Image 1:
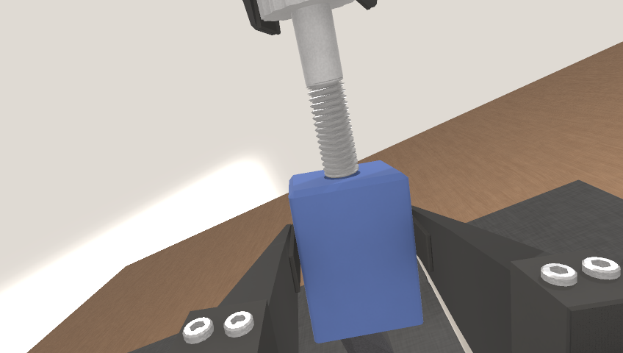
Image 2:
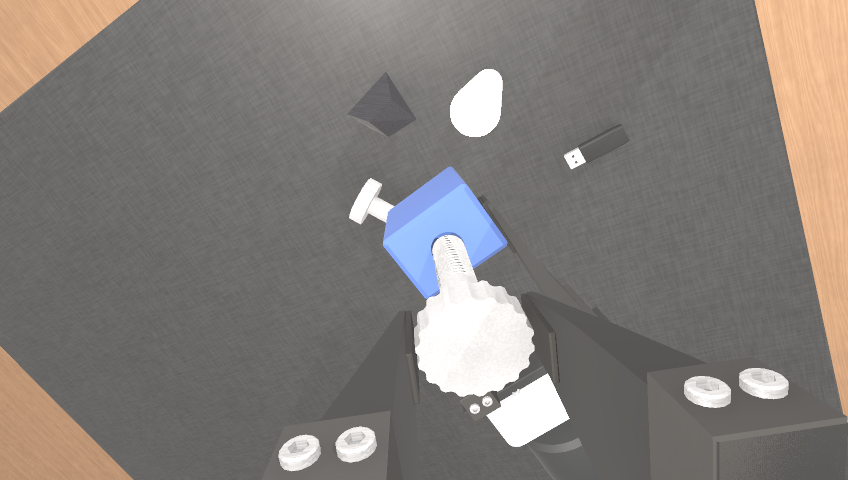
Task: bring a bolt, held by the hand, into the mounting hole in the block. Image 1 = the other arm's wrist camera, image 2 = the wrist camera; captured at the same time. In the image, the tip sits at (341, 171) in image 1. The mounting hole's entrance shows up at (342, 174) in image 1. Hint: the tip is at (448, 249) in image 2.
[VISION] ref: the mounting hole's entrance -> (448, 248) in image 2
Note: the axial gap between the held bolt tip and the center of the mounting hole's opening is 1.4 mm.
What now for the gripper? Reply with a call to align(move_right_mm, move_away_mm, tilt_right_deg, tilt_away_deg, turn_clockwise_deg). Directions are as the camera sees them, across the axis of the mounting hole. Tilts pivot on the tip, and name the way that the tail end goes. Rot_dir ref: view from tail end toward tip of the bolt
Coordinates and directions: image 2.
align(-0.1, -0.1, 1, -7, 0)
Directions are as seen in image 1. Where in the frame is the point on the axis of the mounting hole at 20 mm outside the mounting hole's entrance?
(335, 129)
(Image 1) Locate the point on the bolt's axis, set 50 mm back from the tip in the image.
(319, 54)
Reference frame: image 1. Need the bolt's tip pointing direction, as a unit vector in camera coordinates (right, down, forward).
[0.21, 0.93, 0.31]
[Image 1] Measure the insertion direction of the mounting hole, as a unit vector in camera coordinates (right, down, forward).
[0.16, 0.97, 0.20]
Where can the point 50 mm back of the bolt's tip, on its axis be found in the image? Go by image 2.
(463, 304)
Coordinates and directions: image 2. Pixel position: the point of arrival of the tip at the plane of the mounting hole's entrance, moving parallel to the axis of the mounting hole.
(448, 248)
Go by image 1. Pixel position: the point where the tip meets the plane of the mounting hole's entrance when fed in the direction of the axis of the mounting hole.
(342, 174)
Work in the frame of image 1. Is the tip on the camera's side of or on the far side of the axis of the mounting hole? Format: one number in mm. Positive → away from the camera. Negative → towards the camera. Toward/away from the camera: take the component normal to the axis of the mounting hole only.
-0.1
